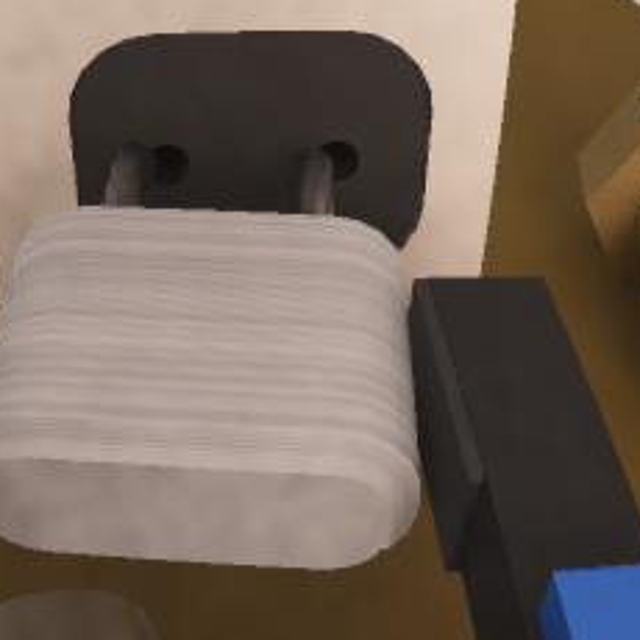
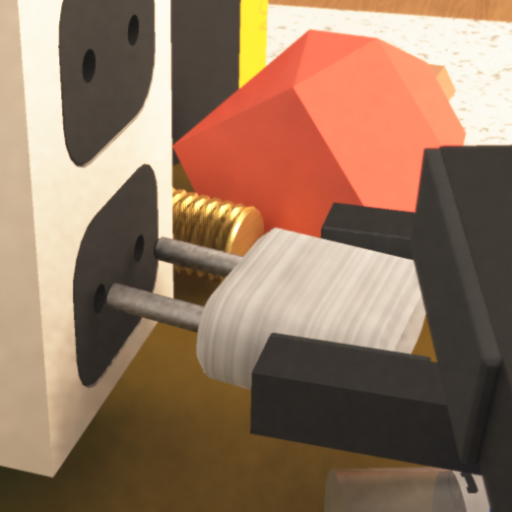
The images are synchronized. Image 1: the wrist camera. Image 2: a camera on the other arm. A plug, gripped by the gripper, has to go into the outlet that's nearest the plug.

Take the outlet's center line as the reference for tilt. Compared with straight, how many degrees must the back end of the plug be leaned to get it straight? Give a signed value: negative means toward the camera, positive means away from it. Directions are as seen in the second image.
+2°
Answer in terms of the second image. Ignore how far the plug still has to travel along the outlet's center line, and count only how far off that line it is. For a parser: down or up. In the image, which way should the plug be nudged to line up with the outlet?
down
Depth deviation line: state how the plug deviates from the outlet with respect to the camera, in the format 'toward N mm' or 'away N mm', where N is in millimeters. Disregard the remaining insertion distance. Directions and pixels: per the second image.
toward 4 mm
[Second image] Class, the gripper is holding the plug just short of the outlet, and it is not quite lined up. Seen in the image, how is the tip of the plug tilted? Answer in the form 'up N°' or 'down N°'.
up 5°
